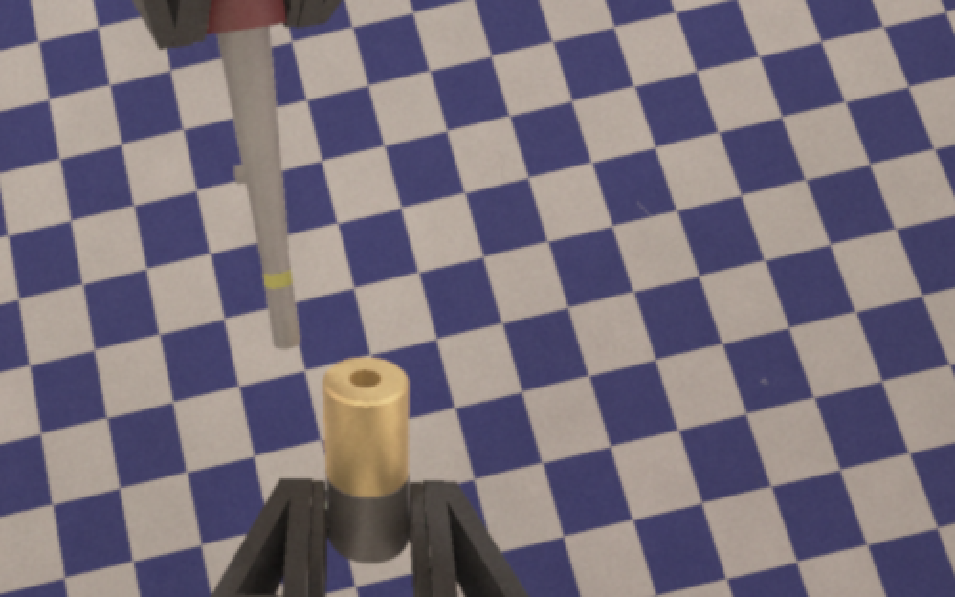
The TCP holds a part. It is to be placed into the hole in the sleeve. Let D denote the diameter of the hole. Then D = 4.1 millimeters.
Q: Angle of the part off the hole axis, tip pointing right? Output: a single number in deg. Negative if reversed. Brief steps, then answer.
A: Tip at (287, 343)
30 mm back along its center line: (255, 116)
If it were straight, that would be at (276, 122)
The difference has a component of 23.1 px left
At about 8.14 px/mm, that's 23.1 / 8.14 = 2.8 mm
Its rear end leans asin(2.8 / 30) = 5° that way, so its tip points right
Final answer: +5
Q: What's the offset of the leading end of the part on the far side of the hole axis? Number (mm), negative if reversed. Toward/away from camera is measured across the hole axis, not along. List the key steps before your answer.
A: Tip at (287, 343), hole at (365, 378)
Gap along the axis ≈ 3.3 mm
Pushed straight in, it lands at (288, 366)
Its miss has a component of 13.4 px away from the camera
Scale that way ≈ 4.28 px/mm
Offset = 13.4 / 4.28 = 3.1 mm
Final answer: +3.1
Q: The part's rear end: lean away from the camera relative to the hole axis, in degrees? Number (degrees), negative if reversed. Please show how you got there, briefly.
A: If it were straight, the part would be seen about 60° from end-on
It's seen about 69° from end-on
Its rear end leans 69 - 60 = 9° away from the camera, so its tip points toward the camera
Final answer: +9
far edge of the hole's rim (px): (364, 369)
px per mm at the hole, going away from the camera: 4.4
